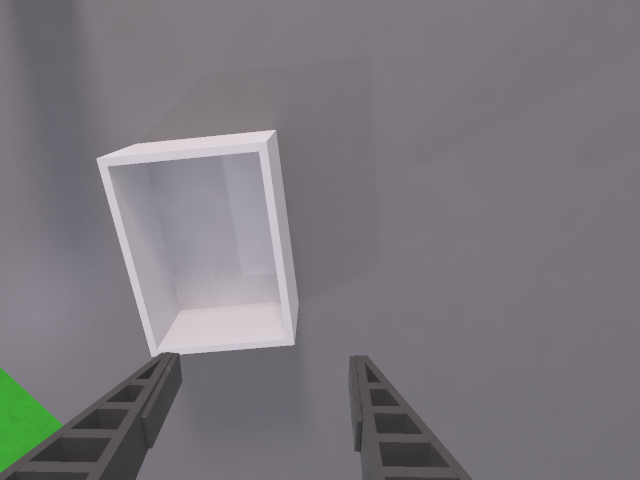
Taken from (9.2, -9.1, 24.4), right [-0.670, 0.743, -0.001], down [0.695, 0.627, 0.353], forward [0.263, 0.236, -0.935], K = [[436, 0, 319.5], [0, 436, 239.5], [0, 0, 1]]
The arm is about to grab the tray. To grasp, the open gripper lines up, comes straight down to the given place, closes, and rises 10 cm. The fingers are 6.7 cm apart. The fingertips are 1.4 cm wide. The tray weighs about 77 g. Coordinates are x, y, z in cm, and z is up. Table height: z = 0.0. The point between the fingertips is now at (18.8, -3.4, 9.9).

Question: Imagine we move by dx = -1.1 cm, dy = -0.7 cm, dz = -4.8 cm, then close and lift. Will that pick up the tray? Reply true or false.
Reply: false
